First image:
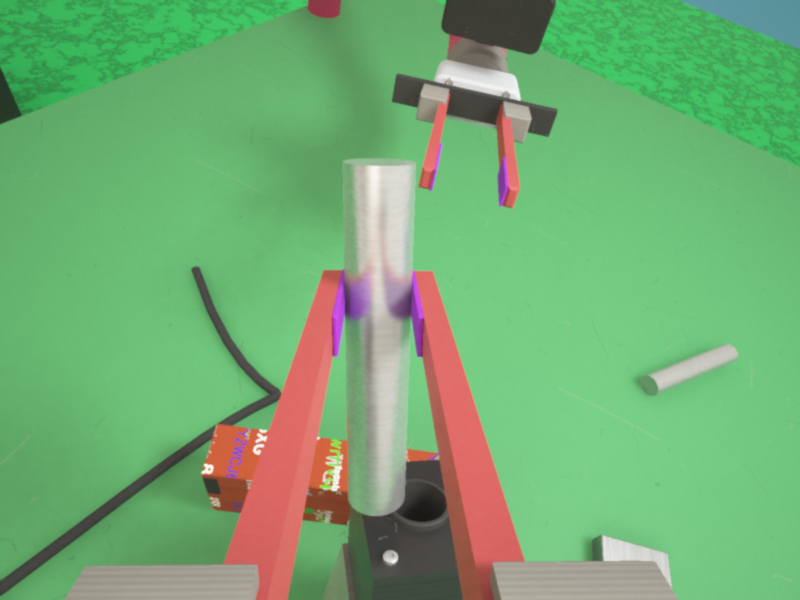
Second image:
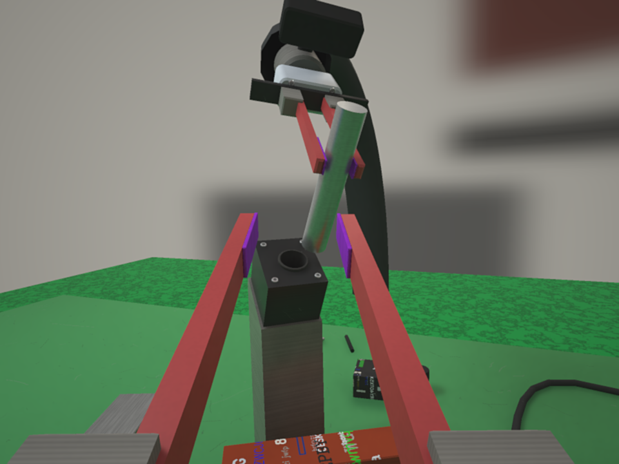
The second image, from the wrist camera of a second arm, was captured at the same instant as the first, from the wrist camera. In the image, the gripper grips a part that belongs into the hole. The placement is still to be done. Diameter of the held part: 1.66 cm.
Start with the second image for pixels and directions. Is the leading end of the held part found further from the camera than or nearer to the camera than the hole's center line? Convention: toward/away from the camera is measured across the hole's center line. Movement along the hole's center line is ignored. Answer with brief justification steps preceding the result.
The second image: tip at (313, 245), hole at (293, 259)
The first image: tip at (376, 494), hole at (418, 500)
Let g be the gap along the axis, d the offset away from the second image's camera, and s the offset to the right in the second image
s ≈ 11.5 mm
In the second image it looks 11.4 mm out along the axis: 0.76 g + 0.65 d - 0.02 s = 11.4
In the first image it looks -0.2 mm out along the axis: 0.75 g - 0.65 d + 0.05 s = -0.2
Solving: g = 7.2 mm, d = 9.5 mm
So: further

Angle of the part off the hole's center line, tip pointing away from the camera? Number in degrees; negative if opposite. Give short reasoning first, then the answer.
If it were straight, the part would be seen about 52° from end-on
It's seen about 54° from end-on
Its tail end leans 54 - 52 = 2° further from the camera, so its tip points nearer to the camera
So: -2
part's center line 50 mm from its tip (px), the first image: (377, 338)
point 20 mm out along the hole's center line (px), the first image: (425, 446)
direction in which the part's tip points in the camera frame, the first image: [-0.02, 0.94, 0.35]
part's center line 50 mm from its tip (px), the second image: (331, 179)
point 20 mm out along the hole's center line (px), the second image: (297, 235)
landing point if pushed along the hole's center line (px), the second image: (312, 253)
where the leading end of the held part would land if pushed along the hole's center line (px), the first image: (374, 514)
